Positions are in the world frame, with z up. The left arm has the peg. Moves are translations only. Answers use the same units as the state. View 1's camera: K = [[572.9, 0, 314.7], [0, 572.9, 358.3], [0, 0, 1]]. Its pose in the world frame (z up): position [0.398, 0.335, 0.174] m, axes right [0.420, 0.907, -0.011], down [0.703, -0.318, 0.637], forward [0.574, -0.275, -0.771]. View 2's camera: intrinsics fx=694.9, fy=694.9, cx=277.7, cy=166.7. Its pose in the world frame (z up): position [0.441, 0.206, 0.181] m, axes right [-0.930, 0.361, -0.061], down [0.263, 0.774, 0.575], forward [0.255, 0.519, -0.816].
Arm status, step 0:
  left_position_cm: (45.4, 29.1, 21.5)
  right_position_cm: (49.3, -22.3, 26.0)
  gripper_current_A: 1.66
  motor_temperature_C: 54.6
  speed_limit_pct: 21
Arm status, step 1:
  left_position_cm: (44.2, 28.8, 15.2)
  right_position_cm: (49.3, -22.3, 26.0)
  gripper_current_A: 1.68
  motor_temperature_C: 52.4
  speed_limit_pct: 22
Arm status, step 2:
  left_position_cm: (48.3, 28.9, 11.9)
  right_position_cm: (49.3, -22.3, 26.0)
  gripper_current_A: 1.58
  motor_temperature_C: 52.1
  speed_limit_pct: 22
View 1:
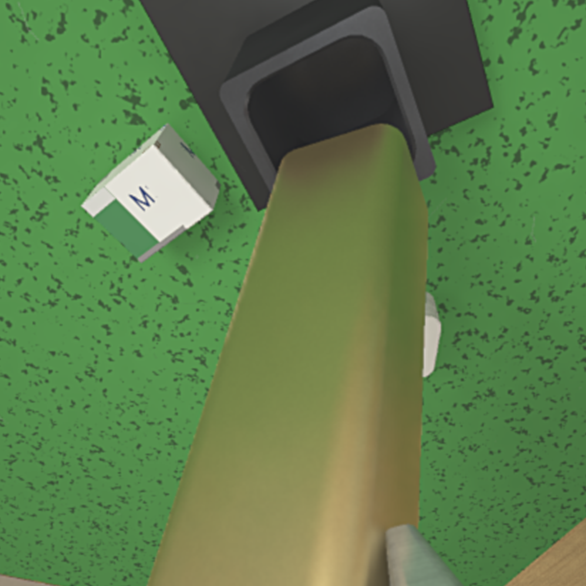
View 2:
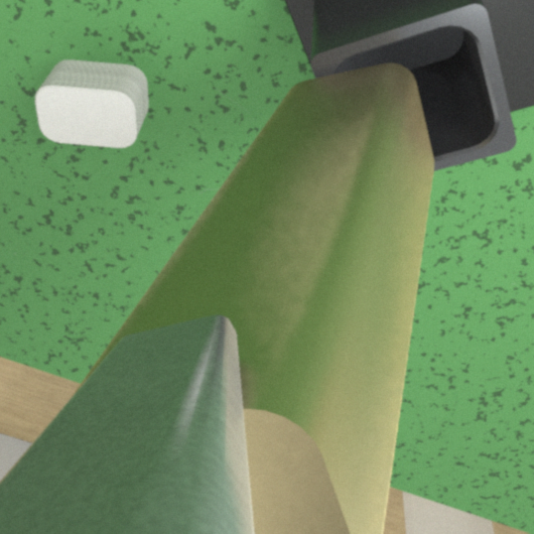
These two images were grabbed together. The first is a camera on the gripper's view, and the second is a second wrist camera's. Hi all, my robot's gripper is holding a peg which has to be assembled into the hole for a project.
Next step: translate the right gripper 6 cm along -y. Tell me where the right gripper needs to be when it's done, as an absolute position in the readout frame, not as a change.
(49.3, -28.3, 26.0)

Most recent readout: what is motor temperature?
52.1 C

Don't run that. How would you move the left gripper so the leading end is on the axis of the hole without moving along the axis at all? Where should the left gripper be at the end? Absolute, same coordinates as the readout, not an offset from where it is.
(46.5, 28.9, 11.9)
